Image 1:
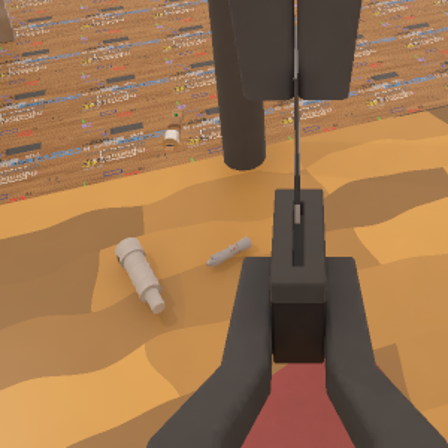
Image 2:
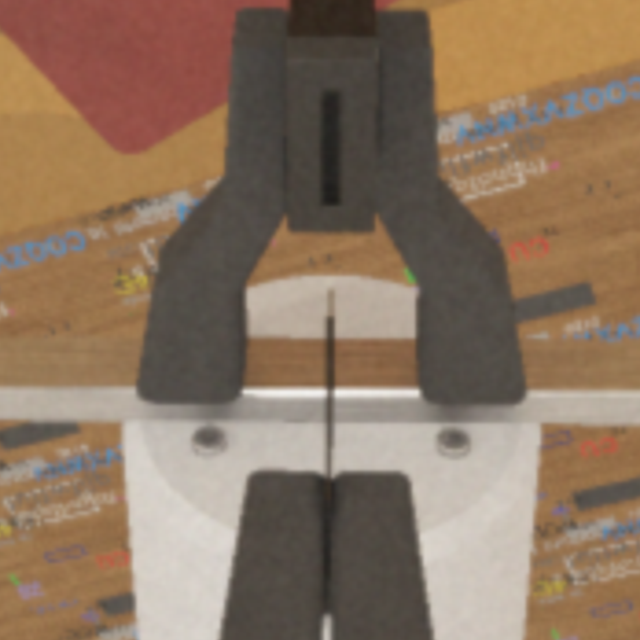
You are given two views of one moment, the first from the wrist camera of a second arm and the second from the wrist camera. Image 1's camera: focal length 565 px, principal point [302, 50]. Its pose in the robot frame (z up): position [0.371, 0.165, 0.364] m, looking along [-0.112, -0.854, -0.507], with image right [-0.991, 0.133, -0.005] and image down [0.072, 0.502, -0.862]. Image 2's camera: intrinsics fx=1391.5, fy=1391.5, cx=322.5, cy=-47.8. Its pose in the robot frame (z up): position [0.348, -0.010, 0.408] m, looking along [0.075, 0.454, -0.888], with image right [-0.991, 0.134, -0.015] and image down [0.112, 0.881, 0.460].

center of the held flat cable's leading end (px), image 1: [297, 188]
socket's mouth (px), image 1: [298, 231]
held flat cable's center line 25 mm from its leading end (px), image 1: [296, 62]
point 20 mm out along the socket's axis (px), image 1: [298, 155]
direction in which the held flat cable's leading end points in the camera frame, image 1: [0.00, 0.86, 0.51]
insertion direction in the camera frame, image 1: [0.00, 0.86, 0.51]
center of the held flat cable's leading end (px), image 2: [330, 344]
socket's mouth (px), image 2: [331, 151]
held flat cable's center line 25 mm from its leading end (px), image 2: [328, 540]
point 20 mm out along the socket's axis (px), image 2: [330, 263]
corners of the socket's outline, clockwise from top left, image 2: [322, 91], [341, 91], [340, 207], [322, 207]
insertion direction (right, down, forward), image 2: [0.01, -0.46, 0.89]
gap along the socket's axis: 21.4 mm
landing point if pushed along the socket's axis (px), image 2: [331, 218]
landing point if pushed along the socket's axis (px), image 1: [298, 272]
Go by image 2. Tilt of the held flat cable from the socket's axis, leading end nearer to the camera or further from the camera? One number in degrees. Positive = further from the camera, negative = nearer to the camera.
0.0
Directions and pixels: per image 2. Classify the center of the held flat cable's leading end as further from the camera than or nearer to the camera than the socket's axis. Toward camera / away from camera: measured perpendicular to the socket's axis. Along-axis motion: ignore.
further
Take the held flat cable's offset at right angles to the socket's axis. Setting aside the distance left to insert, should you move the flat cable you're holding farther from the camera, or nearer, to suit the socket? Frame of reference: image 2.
Nearer
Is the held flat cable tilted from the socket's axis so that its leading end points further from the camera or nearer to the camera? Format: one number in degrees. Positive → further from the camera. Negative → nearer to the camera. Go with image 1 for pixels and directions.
0.0
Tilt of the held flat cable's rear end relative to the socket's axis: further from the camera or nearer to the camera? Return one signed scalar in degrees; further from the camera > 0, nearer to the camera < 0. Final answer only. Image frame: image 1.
0.0
